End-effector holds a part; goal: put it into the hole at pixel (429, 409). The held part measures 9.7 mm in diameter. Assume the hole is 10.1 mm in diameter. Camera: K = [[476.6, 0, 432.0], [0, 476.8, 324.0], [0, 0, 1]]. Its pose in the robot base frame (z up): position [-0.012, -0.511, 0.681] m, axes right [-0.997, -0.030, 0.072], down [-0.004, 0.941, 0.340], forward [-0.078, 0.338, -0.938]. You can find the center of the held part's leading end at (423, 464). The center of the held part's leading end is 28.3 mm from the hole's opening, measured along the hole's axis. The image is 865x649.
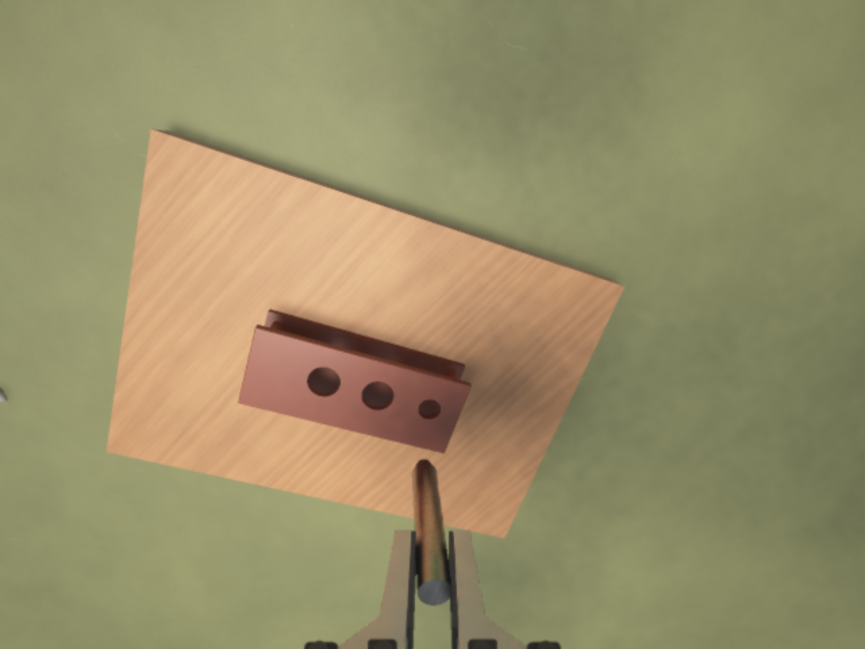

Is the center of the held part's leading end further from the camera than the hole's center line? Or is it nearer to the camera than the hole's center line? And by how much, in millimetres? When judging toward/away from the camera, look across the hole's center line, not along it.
Further, 7.5 mm
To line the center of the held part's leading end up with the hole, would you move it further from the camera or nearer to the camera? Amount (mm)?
Nearer, 7.5 mm
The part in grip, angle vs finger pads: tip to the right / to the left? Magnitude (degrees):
Left, 4°
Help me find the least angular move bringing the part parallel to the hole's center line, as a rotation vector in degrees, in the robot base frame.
[0, 0, 0]
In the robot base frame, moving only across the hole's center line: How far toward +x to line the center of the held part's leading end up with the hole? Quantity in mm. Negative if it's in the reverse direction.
-4.0
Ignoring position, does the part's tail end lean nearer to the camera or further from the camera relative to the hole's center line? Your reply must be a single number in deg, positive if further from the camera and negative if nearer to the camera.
0
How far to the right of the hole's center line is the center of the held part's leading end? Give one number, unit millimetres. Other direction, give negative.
-4.9
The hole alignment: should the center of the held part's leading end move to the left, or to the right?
Right
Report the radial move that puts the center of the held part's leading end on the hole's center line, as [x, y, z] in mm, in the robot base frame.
[-4.0, -8.1, 0.0]
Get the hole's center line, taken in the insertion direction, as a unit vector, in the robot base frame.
[0.00, 0.00, -1.00]
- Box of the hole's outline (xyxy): [418, 399, 440, 419]
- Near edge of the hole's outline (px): (428, 399)
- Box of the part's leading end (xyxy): [416, 458, 430, 470]
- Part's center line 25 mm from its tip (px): (427, 509)
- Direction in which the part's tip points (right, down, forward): [-0.07, -0.34, 0.94]
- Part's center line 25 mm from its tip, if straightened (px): (427, 509)
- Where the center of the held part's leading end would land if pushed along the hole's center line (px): (420, 425)
